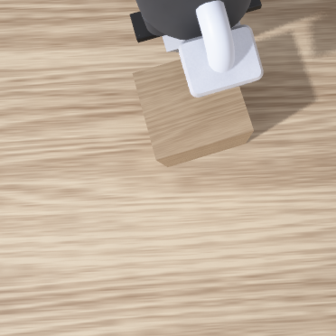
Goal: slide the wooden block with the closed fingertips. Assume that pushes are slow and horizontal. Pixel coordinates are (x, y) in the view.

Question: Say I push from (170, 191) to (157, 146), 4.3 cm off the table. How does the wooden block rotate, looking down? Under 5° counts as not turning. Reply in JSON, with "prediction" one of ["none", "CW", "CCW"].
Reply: {"prediction": "CW"}
